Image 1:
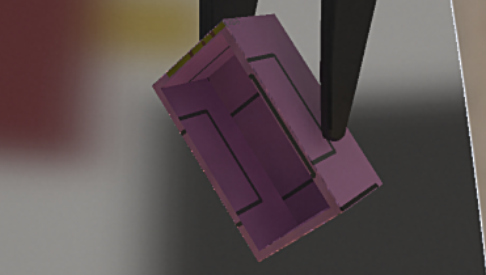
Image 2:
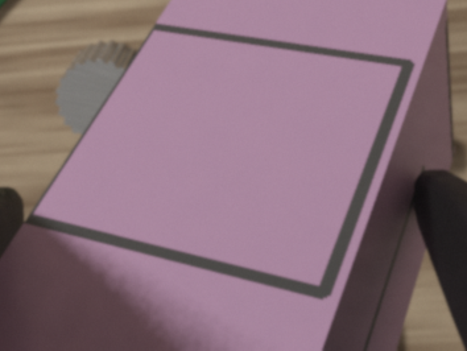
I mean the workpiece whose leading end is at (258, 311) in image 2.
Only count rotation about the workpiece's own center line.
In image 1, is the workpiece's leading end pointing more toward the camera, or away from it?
Toward

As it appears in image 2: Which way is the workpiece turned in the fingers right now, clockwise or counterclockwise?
Clockwise

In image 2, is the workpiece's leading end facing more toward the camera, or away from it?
Away

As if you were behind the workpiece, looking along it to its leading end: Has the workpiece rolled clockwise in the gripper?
Yes
